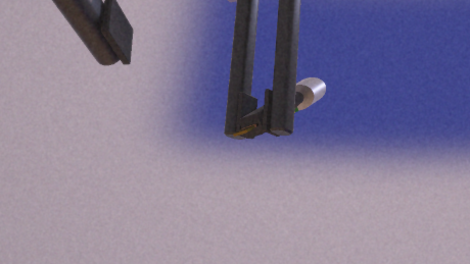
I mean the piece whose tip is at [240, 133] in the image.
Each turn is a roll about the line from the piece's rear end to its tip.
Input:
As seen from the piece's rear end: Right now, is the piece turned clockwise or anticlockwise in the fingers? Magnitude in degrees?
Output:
11.2° clockwise
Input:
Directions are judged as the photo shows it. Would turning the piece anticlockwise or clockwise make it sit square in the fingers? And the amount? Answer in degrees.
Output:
11.2° clockwise
